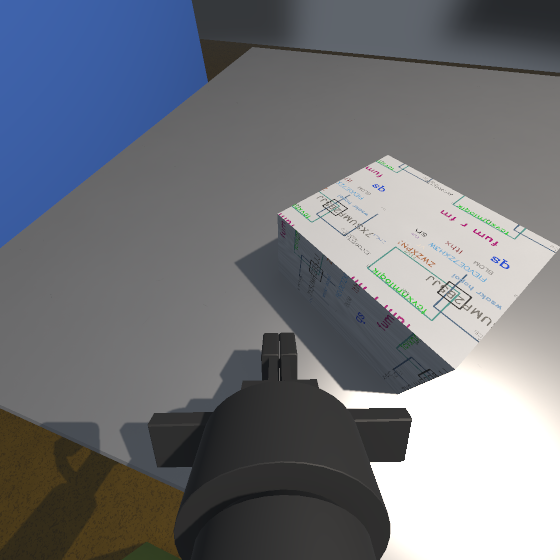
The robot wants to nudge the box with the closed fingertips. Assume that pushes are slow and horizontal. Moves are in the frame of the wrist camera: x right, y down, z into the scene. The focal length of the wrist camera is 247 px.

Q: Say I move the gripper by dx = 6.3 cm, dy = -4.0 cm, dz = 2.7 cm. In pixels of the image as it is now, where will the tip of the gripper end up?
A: (365, 281)

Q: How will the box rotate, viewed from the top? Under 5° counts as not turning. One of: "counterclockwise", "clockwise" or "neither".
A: neither

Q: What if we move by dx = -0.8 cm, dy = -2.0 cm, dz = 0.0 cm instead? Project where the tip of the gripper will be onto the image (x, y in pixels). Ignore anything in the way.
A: (266, 313)

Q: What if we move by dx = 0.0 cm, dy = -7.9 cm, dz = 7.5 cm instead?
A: (279, 239)

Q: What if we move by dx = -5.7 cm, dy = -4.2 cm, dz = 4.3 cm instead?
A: (207, 279)
